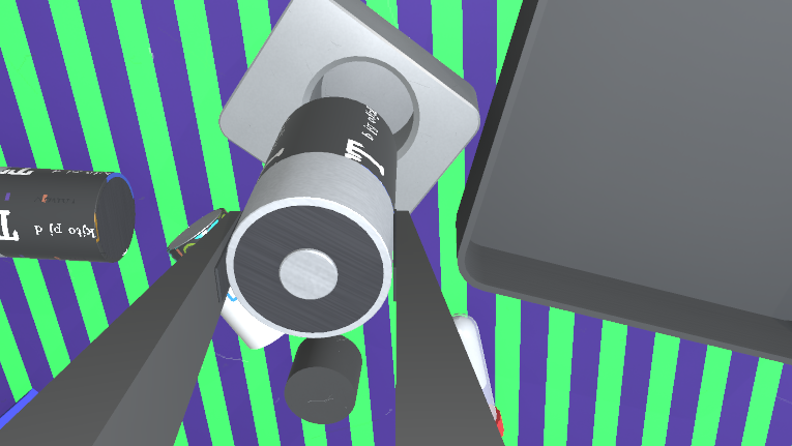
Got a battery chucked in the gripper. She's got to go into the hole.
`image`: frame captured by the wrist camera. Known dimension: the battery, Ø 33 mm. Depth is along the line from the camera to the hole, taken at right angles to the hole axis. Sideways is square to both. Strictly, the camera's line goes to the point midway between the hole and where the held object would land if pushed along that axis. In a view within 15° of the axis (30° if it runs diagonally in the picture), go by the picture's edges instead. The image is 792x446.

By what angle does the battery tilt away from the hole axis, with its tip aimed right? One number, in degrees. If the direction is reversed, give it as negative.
-3

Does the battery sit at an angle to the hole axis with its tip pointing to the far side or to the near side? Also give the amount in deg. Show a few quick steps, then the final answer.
If it were straight, the battery would be seen about 21° from end-on
It's seen about 23° from end-on
Its tail end leans 23 - 21 = 2° to the far side, so its tip points to the near side
Answer: Near side, 2°

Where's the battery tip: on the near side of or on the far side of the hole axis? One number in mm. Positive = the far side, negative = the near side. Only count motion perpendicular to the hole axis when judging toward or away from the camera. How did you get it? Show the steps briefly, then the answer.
Tip at (337, 154), hole at (360, 116)
Gap along the axis ≈ 32.8 mm
Pushed straight in, it lands at (351, 120)
Its miss has a component of 7.0 px to the far side
Scale that way ≈ 3.03 px/mm
Offset = 7.0 / 3.03 = 2.3 mm
Answer: +2.3

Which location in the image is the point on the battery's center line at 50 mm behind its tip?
(315, 245)

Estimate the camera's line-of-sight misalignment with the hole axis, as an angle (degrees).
17°

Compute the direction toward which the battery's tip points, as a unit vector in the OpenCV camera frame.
[0.00, -0.49, 0.87]

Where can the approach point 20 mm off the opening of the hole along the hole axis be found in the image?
(352, 135)
